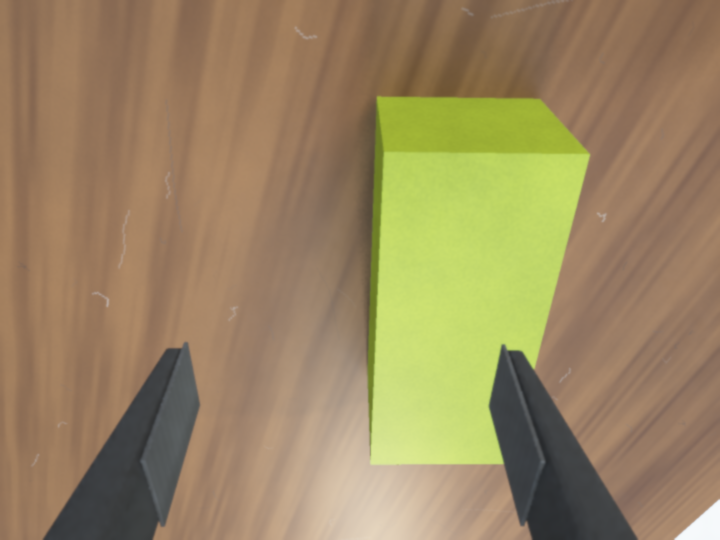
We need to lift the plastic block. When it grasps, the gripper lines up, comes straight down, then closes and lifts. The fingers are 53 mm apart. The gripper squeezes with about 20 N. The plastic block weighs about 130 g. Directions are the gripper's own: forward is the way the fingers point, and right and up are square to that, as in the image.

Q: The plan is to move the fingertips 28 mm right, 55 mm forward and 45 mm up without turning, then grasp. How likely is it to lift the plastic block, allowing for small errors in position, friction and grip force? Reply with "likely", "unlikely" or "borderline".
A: unlikely
